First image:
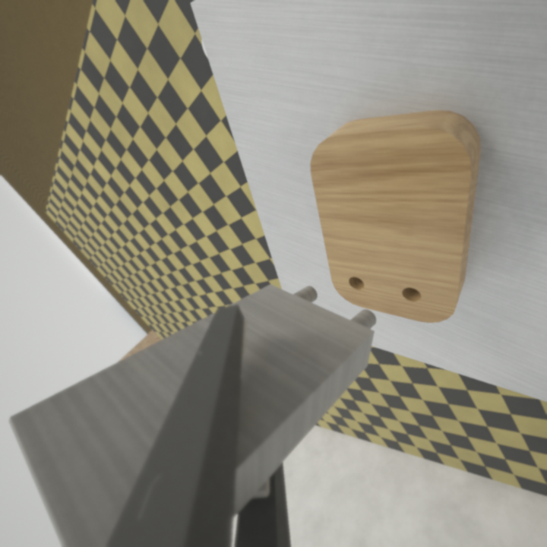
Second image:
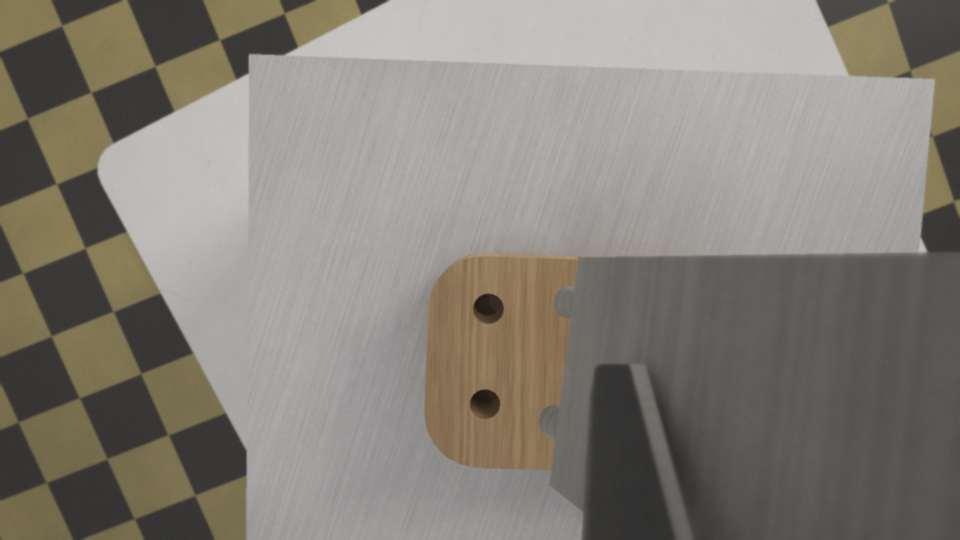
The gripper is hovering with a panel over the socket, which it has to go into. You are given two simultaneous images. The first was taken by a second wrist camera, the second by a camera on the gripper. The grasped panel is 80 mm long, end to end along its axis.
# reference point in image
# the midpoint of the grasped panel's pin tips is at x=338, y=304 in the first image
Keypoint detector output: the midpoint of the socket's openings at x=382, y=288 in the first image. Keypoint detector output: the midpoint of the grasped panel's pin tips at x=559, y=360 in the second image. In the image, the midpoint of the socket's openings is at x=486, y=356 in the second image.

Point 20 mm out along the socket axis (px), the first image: x=361, y=326
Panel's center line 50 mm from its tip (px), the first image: x=213, y=396
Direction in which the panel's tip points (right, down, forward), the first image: [0.66, -0.31, 0.68]
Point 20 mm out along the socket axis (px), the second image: x=488, y=380
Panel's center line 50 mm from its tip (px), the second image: x=783, y=437
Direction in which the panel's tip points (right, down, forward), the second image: [-0.32, -0.01, 0.95]
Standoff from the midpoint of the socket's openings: 23.8 mm
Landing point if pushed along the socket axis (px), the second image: x=545, y=335
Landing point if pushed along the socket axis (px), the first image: x=366, y=260

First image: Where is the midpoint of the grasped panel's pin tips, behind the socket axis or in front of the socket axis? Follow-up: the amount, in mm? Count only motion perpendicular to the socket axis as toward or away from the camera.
In front, 8.9 mm

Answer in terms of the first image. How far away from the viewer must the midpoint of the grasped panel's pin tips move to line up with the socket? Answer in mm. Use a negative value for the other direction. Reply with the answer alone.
+8.9

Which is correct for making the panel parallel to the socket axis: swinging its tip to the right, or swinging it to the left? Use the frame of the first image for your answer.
Left

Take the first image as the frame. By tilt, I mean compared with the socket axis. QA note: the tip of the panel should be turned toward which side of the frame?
Left

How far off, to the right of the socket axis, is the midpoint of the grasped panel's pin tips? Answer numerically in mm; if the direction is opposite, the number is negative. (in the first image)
-9.9

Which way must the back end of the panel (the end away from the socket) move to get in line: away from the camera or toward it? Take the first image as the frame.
Away from the camera

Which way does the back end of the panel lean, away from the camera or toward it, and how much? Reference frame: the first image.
Toward the camera, 14.9 degrees.

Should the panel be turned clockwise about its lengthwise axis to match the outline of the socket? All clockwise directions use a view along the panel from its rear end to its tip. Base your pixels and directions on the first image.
No

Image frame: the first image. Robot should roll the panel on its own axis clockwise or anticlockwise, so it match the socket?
anticlockwise

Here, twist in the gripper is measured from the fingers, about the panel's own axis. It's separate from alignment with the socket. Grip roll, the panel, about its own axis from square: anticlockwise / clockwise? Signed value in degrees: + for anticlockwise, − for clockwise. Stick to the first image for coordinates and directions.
-7.9

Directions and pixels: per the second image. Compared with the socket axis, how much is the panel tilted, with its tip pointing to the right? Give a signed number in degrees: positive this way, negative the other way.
-18.6

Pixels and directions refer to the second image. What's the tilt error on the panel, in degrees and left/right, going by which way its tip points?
18.6° left
